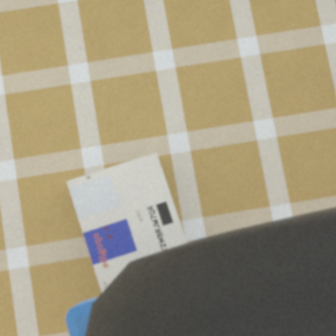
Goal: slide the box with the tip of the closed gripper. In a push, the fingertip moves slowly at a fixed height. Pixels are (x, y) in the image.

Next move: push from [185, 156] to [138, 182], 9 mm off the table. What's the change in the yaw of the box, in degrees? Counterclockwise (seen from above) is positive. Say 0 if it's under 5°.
23

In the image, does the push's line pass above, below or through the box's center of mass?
Above it

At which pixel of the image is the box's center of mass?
[131, 228]
